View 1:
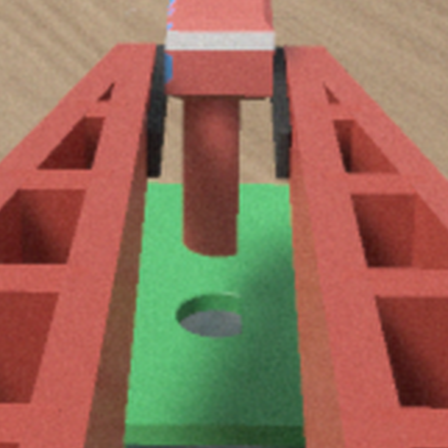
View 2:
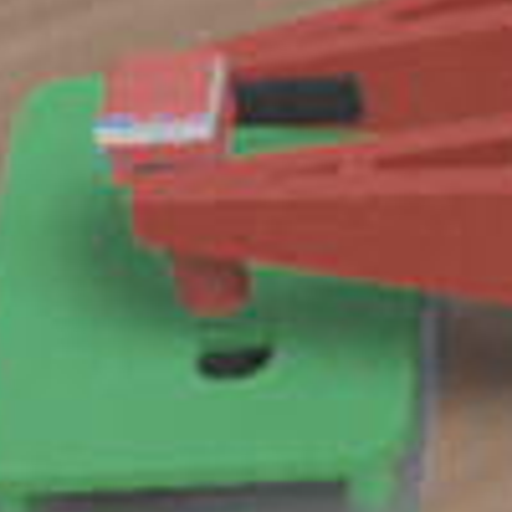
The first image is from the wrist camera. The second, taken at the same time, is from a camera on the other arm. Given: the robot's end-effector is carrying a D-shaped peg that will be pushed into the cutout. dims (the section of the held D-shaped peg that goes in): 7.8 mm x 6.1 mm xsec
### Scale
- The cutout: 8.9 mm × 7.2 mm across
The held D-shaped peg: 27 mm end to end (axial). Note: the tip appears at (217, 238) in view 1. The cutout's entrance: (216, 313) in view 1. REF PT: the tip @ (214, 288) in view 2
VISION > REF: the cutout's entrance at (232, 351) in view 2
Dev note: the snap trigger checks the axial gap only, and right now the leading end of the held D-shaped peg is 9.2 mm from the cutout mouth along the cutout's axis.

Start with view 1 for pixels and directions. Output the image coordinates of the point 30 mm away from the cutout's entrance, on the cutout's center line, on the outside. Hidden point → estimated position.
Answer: (219, 61)
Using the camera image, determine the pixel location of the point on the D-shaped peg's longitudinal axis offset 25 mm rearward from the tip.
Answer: (220, 24)
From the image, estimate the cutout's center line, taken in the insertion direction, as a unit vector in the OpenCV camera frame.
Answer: [-0.01, 0.97, 0.25]
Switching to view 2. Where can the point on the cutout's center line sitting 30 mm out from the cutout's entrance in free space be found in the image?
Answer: (170, 133)
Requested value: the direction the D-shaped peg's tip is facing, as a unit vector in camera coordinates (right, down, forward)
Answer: [0.08, 0.66, 0.75]
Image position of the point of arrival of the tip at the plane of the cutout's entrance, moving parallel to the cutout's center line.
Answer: (232, 351)
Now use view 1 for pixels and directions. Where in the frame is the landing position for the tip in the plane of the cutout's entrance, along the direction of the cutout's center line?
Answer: (216, 313)
